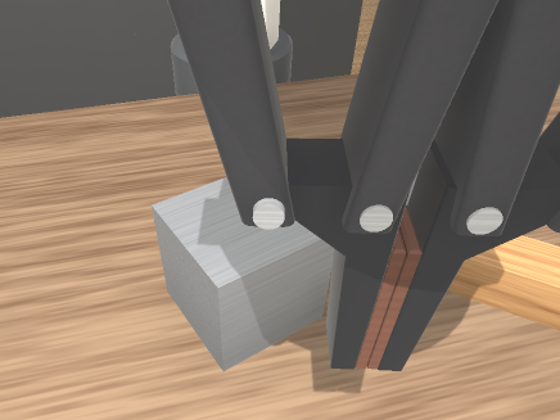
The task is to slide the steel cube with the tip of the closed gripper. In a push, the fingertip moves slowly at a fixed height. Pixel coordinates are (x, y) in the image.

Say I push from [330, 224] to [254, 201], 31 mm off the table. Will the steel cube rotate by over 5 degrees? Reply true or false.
true
